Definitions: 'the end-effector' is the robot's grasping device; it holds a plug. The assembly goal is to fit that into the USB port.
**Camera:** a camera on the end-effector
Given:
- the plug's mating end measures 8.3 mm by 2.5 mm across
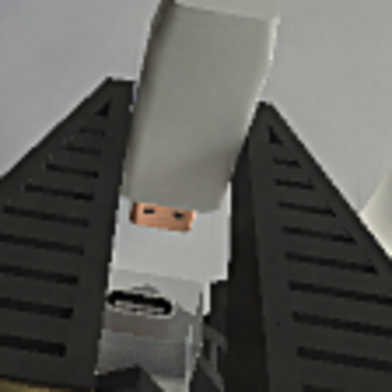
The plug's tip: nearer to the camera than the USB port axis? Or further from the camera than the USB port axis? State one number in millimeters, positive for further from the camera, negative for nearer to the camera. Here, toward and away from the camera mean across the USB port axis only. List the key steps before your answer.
Leading end at [159, 222], USB port at [139, 303]
Gap along the axis ≈ 11.0 mm
Pushed straight in, it lands at [147, 279]
Its miss has a component of 25.1 px further from the camera
Scale that way ≈ 5.53 px/mm
Offset = 25.1 / 5.53 = 4.5 mm
So: 4.5
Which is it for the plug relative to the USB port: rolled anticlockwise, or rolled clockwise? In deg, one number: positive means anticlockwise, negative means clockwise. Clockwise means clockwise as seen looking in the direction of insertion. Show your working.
Across its leading end, its midline runs from [128, 217] to [190, 227]
Matched to the USB port, that would run from [128, 216] to [190, 228]
So it's rolled about 2° anticlockwise
So: 2
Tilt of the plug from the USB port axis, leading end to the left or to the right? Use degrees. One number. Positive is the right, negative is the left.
-2
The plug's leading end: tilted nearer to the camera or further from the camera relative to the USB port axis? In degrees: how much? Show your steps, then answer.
If it were straight, the plug would be seen about 46° from end-on
It's seen about 42° from end-on
Its tail end leans 46 - 42 = 4° nearer to the camera, so its leading end points further from the camera
So: 4° further
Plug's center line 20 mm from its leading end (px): [191, 109]
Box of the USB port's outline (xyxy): [107, 290, 172, 315]
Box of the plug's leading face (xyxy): [128, 211, 190, 233]
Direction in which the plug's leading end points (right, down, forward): [-0.13, 0.71, 0.69]
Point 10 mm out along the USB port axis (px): [151, 251]
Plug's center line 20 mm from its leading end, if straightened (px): [186, 100]
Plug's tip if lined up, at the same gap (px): [152, 246]
